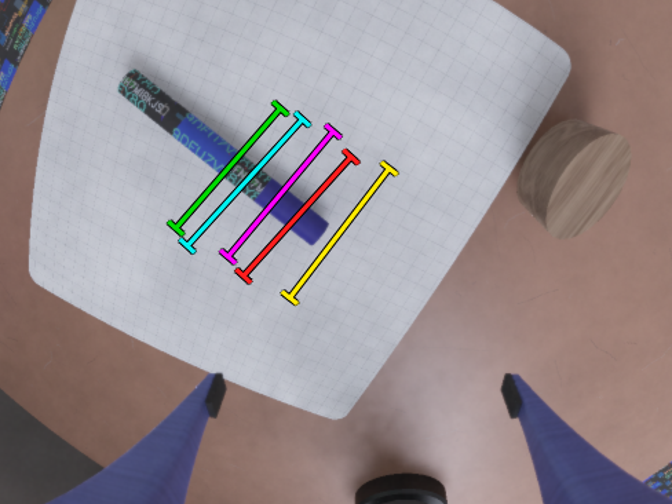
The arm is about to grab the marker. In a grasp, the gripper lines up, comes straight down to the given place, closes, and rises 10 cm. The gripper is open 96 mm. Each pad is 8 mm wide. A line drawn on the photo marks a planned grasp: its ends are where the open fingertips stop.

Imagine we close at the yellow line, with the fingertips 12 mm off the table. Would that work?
No.
